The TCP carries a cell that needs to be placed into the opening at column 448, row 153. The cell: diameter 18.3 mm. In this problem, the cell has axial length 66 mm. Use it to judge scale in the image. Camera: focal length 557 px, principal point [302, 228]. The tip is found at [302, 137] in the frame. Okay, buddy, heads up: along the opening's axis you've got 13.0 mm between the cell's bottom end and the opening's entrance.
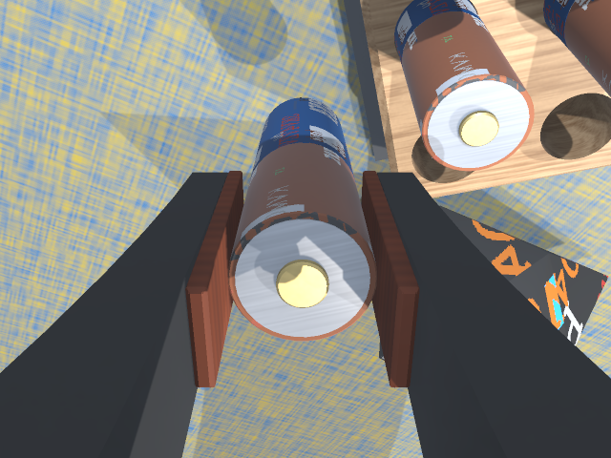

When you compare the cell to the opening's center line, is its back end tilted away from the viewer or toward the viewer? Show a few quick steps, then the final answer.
Tip at [302, 137]
50 mm back along its center line: [302, 229]
If it were straight, that would be at [296, 300]
The difference has a component of 61.7 px toward the viewer
At about 4.85 px/mm, that's 61.7 / 4.85 = 12.7 mm
Its back end leans asin(12.7 / 50) = 15° that way, so its tip points away from the viewer
So: Toward
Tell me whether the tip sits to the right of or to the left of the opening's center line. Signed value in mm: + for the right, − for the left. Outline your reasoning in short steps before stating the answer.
Tip at [302, 137], opening at [448, 153]
Gap along the axis ≈ 13.0 mm
Pushed straight in, it lands at [303, 110]
Its miss has a component of 135.7 px to the left
Scale that way ≈ 4.02 px/mm
Offset = 135.7 / 4.02 = 33.8 mm
So: -33.8
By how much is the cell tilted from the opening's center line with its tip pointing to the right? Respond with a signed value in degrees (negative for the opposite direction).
-4
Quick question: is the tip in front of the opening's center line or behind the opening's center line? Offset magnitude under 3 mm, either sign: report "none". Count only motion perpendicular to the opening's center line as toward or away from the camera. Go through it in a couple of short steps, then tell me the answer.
Tip at [302, 137], opening at [448, 153]
Gap along the axis ≈ 13.0 mm
Pushed straight in, it lands at [303, 110]
Its miss has a component of 69.8 px toward the viewer
Scale that way ≈ 3.44 px/mm
Offset = 69.8 / 3.44 = 20.3 mm
So: In front
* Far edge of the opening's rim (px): [450, 182]
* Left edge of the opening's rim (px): [411, 160]
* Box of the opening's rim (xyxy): [411, 121, 485, 183]
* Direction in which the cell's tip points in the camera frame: [0.00, -0.42, 0.91]
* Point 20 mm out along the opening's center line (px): [464, 200]
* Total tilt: 15 deg
